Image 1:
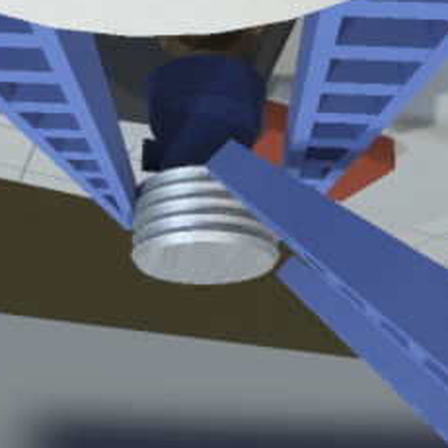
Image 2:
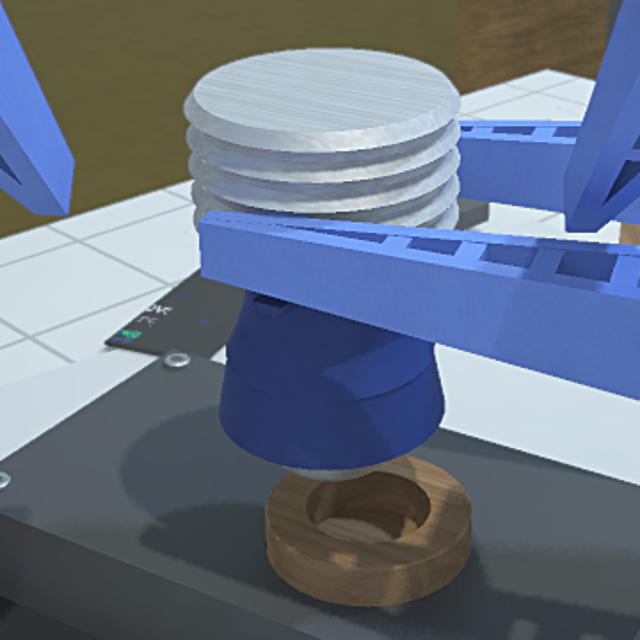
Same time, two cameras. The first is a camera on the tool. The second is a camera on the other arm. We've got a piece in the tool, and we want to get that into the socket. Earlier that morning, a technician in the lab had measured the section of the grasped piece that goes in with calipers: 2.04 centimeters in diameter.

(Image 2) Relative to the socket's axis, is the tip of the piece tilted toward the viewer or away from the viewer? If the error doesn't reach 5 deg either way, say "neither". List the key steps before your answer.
If it were straight, the piece would be seen about 58° from end-on
It's seen about 55° from end-on
Its back end leans 58 - 55 = 3° toward the viewer, so its tip points away from the viewer
Answer: neither

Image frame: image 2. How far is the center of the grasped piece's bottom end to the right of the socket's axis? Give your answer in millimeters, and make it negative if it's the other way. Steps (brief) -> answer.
Tip at (333, 445), socket at (368, 505)
Gap along the axis ≈ 10.3 mm
Pushed straight in, it lands at (334, 498)
Its miss has a component of 34.2 px to the left
Scale that way ≈ 6.08 px/mm
Offset = 34.2 / 6.08 = 5.6 mm
Answer: -5.6

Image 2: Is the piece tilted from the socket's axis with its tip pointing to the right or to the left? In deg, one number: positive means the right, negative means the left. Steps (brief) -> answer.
Tip at (333, 445)
50 mm back along its center line: (324, 157)
If it were straight, that would be at (330, 152)
The difference has a component of 5.1 px to the left
At about 6.9 px/mm, that's 5.1 / 6.9 = 0.7 mm
Its back end leans asin(0.7 / 50) = 1° that way, so its tip points to the right
Answer: 1

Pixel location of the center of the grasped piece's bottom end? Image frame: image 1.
(205, 71)

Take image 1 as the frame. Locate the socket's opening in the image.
(207, 28)

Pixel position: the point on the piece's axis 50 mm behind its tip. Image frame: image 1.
(205, 227)

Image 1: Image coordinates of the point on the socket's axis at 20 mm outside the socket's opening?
(203, 87)

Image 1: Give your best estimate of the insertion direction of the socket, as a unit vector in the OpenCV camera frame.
[0.03, -0.94, 0.33]

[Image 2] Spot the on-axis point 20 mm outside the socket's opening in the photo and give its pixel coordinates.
(368, 399)

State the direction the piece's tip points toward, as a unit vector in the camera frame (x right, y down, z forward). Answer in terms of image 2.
[0.00, 0.89, 0.45]

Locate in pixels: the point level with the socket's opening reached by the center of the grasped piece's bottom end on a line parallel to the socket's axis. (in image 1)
(207, 42)
